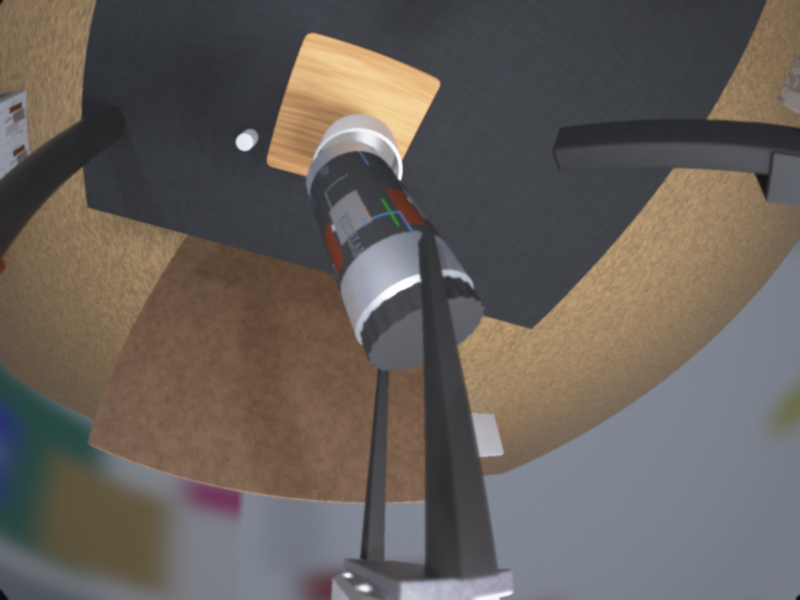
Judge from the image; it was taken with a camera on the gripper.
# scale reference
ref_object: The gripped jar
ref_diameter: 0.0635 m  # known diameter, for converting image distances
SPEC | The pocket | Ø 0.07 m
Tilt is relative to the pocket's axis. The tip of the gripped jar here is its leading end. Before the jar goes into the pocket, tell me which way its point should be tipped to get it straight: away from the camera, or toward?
Away

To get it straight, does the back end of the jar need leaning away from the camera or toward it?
Toward the camera

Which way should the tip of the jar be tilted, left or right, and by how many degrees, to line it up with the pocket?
Right, 18 degrees

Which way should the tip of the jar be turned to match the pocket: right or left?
Right

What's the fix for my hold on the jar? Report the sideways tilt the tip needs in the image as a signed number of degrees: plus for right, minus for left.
18°

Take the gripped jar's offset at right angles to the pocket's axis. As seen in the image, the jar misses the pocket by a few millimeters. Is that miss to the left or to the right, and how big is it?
To the left, 8.0 mm
